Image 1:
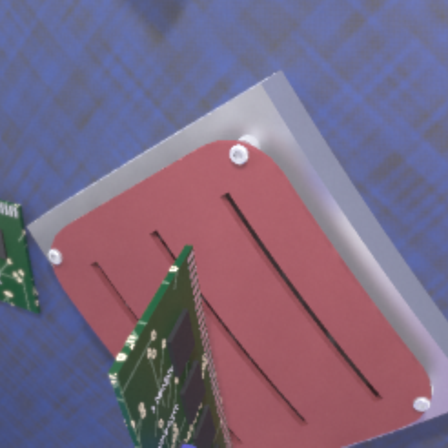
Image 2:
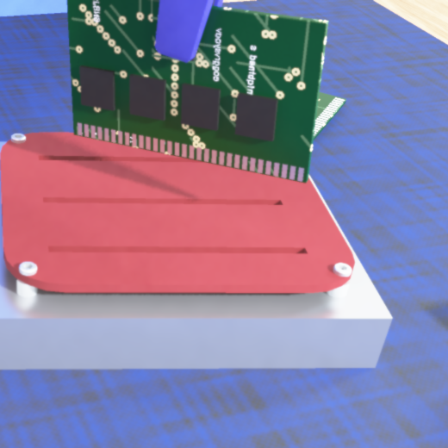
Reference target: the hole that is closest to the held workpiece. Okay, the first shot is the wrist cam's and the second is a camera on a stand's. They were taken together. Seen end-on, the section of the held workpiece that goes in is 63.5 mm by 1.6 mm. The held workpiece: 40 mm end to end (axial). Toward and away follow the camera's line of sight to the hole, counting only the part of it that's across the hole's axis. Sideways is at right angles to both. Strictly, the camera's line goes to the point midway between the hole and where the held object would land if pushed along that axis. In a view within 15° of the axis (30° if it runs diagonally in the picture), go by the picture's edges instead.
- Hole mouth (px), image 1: [230, 337]
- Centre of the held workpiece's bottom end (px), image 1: [209, 358]
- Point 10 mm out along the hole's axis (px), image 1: [216, 360]
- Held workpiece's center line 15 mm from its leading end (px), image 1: [191, 404]
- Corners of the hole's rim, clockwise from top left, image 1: [149, 234], [156, 230], [309, 424], [301, 426]
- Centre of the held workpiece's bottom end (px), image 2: [184, 156]
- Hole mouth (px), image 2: [163, 201]
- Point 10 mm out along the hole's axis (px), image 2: [168, 167]
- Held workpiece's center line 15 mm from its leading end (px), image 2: [186, 102]
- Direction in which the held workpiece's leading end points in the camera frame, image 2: [0.06, 0.78, 0.62]
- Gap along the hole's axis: 1.5 cm
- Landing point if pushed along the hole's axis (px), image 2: [176, 206]
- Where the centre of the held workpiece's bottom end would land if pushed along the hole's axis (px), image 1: [230, 324]

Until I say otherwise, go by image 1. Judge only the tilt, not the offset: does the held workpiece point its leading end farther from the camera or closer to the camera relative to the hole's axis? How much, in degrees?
3° closer

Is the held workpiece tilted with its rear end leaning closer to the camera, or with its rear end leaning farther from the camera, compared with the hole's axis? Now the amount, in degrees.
3° farther

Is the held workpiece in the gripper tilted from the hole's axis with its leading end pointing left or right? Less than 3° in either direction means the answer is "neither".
Left

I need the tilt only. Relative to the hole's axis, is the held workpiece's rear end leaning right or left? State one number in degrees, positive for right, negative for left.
6

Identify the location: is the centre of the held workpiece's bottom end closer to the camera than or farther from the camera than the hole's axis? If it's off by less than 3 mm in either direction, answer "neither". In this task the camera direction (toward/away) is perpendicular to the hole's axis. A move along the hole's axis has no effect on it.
Closer

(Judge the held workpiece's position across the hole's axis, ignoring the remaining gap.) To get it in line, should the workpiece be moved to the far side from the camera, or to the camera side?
To the far side from the camera, 4 mm.

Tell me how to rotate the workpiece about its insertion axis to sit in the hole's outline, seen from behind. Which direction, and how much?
Counterclockwise, 33 degrees

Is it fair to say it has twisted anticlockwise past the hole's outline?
No

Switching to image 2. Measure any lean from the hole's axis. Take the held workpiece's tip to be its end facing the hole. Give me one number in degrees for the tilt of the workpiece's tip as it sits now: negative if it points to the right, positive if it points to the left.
-6°

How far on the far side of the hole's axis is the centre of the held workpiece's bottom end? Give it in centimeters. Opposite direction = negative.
-0.2

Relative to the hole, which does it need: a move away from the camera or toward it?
away
